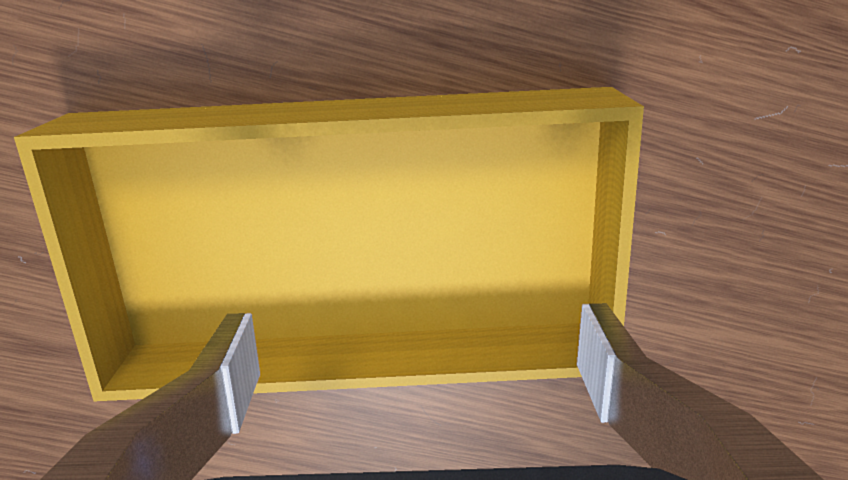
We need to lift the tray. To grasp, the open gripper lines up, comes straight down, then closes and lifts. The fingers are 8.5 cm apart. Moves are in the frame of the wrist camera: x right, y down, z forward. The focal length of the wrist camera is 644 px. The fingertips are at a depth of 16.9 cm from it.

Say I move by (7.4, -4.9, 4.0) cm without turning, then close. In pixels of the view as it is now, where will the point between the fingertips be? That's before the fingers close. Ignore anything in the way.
(647, 171)

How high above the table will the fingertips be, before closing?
2.0 cm

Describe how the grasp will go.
It's held firmly, and lifts cleanly.
